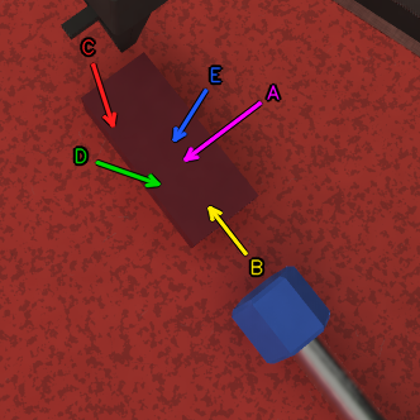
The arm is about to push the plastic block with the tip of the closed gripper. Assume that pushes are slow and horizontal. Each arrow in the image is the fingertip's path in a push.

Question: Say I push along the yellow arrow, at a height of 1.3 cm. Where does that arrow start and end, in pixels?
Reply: From (245, 253) to (210, 208)

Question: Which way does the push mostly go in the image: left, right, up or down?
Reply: up

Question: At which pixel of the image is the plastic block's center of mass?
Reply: (167, 151)

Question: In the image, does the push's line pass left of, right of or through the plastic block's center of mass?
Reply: Through it

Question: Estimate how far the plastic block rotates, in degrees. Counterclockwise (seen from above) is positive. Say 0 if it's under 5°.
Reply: 0
